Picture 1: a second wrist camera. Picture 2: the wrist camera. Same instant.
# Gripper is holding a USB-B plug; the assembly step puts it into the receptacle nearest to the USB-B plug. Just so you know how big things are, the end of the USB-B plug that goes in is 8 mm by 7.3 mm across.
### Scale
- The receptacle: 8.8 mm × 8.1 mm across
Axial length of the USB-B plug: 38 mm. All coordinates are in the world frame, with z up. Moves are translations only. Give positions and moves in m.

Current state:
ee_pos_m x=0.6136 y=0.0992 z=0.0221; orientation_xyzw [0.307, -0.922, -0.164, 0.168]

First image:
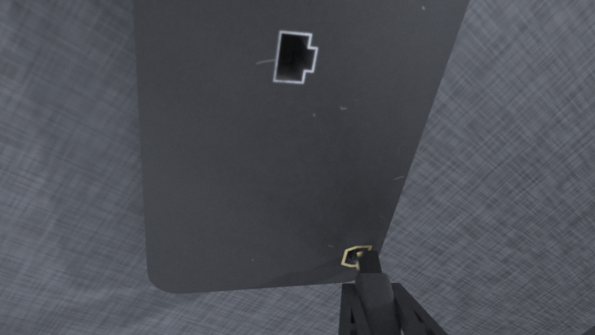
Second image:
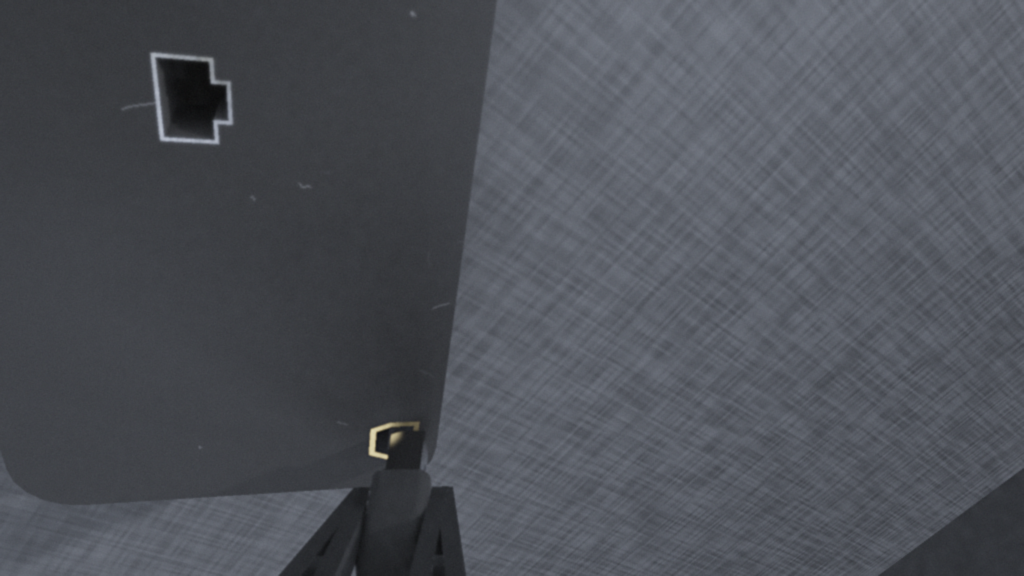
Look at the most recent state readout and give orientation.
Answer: [0.307, -0.922, -0.164, 0.168]
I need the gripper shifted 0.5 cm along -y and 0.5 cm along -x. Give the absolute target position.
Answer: x=0.6086 y=0.0942 z=0.0221
